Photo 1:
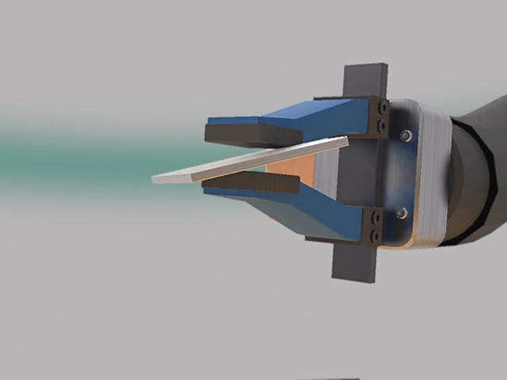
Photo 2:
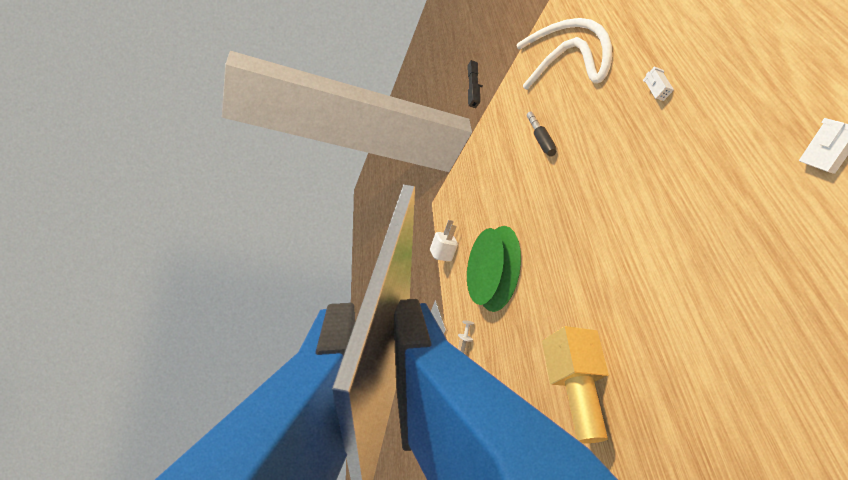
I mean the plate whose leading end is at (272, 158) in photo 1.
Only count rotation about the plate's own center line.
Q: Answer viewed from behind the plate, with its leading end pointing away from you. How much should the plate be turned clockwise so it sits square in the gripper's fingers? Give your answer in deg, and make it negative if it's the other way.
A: -17
